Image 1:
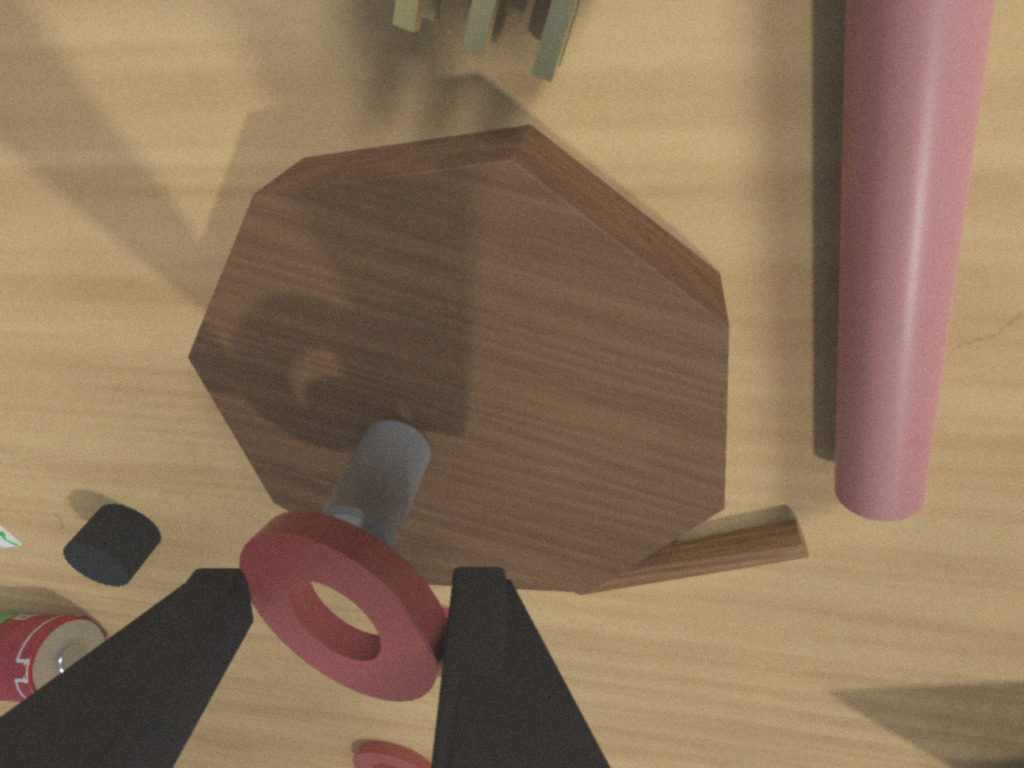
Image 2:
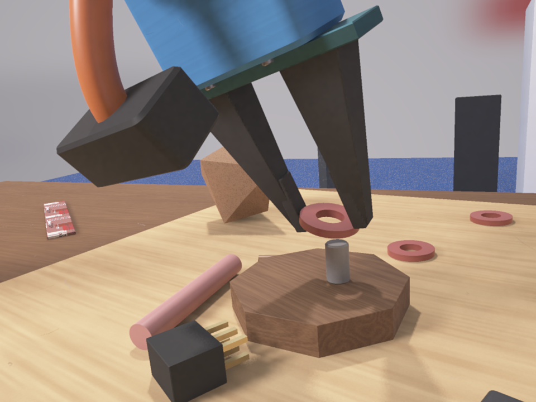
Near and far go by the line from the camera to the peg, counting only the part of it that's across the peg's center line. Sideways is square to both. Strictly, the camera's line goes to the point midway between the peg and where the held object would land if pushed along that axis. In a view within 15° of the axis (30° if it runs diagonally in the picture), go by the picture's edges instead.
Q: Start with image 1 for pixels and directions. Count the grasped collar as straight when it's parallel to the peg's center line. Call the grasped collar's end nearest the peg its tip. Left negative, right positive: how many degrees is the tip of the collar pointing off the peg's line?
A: 14°

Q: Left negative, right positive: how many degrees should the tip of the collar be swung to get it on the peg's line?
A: -14°

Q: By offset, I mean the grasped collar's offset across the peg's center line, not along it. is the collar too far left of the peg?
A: no

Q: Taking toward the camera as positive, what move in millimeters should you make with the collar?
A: -1.6 mm

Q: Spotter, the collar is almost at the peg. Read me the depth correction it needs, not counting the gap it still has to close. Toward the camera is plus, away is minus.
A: -1.6 mm
